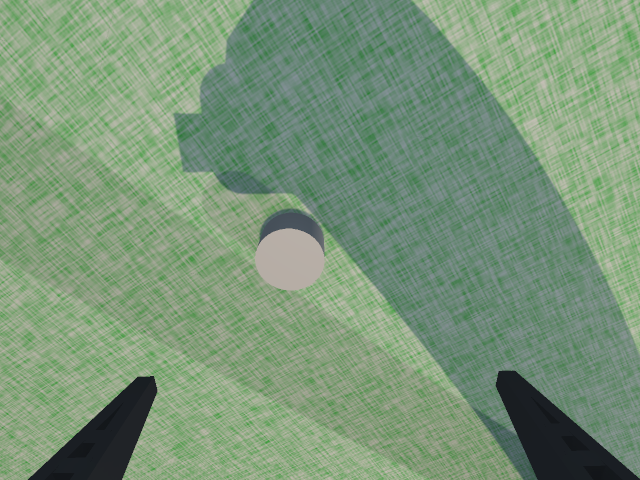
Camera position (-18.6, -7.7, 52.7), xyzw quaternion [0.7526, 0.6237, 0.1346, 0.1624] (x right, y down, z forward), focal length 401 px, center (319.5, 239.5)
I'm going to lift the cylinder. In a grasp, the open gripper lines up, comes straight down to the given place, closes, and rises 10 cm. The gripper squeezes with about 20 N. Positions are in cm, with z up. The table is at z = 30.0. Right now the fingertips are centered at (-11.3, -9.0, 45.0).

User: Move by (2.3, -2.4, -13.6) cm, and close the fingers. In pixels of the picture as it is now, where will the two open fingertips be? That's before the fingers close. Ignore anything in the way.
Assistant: (216, 249) and (362, 246)

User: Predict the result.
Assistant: It's held firmly, and lifts cleanly.

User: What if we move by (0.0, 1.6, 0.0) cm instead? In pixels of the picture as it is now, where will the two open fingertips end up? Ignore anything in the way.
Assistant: (215, 374) and (560, 369)

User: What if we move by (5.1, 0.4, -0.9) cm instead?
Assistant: (232, 477) and (498, 474)
